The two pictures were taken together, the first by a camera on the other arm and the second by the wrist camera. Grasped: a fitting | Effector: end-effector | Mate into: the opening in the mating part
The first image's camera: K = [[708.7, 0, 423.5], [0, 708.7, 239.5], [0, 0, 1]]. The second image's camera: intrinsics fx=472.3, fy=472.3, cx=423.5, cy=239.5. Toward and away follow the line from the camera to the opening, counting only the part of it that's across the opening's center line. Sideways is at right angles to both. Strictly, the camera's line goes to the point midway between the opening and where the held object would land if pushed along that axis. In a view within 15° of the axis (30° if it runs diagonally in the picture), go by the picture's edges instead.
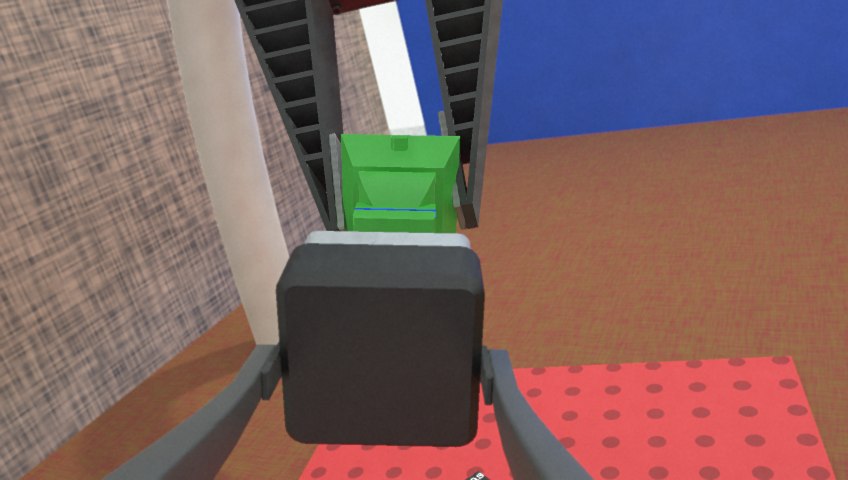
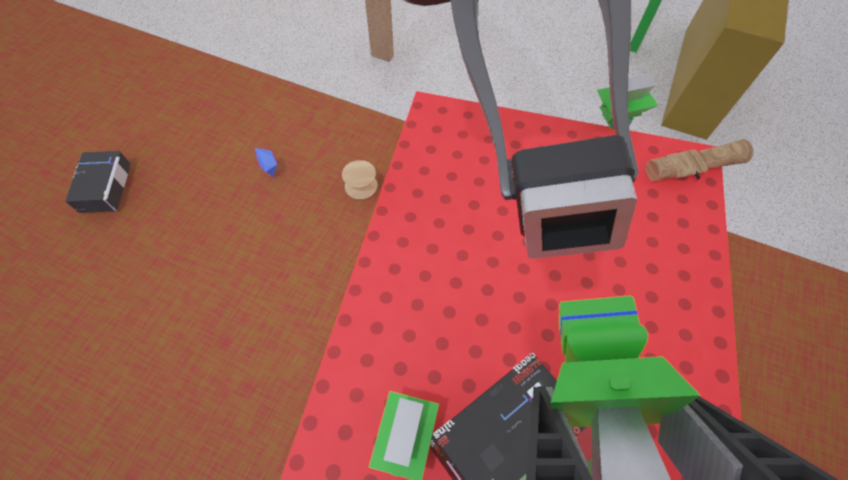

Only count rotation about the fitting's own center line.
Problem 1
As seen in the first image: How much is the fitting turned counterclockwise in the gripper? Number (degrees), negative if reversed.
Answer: -13
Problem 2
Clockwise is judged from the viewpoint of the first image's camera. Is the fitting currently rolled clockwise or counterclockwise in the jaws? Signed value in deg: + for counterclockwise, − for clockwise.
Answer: -13
